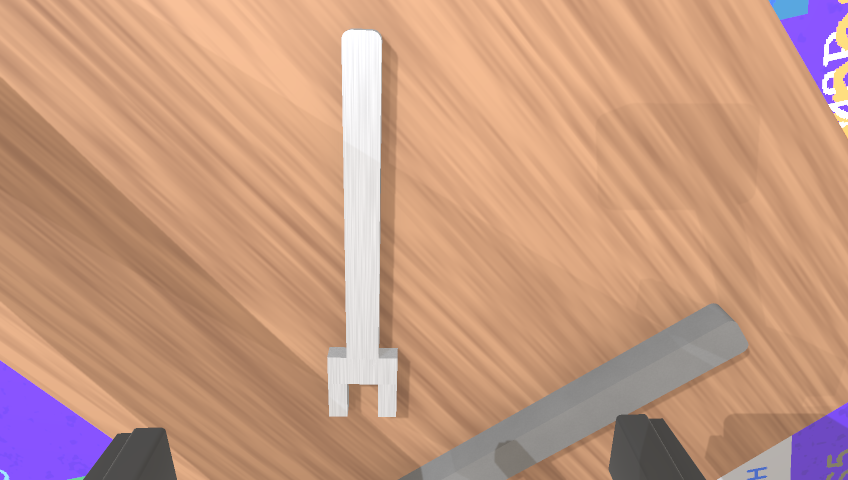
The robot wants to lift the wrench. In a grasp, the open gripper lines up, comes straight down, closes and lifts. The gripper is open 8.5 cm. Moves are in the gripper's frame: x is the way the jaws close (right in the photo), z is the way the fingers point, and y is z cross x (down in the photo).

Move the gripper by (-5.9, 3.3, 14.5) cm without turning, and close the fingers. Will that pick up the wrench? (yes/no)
no

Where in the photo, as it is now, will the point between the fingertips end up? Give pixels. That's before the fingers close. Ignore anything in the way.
(269, 274)

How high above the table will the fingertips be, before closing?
0.6 cm

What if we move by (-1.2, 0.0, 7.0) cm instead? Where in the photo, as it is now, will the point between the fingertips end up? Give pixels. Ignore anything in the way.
(357, 283)

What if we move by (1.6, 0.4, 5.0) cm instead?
(456, 329)

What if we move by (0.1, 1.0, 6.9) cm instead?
(402, 313)

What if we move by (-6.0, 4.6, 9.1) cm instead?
(237, 372)
